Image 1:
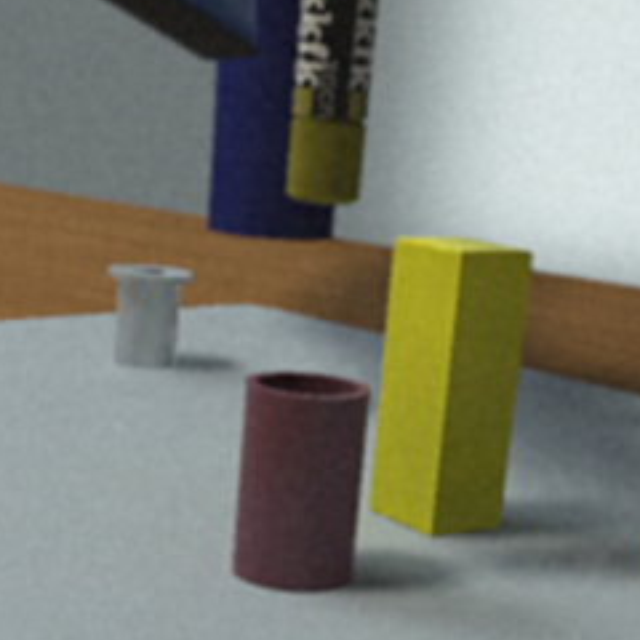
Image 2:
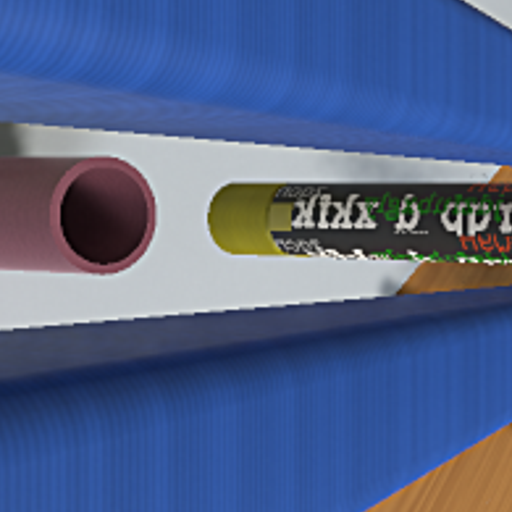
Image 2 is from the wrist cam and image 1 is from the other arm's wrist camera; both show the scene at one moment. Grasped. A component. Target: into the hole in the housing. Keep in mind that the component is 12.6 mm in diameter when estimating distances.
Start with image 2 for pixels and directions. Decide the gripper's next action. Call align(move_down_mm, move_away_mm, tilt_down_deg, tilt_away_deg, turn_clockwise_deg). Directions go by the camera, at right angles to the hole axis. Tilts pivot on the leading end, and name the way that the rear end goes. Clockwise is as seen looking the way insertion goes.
align(0.0, 1.3, 0, 0, 0)
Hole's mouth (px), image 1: [308, 384]
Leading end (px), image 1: [322, 201]
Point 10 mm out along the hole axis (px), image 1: [313, 328]
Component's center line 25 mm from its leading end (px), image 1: [335, 51]
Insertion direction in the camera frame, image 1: [-0.07, 0.97, 0.25]
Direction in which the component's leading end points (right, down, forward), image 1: [-0.08, 0.97, 0.25]
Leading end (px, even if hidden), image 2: [232, 218]
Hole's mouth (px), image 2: [106, 215]
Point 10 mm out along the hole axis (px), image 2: [145, 216]
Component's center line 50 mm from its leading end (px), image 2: [477, 222]
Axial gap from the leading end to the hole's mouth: 32 mm
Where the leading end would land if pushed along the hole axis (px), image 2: [99, 215]
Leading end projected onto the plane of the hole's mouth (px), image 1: [307, 382]
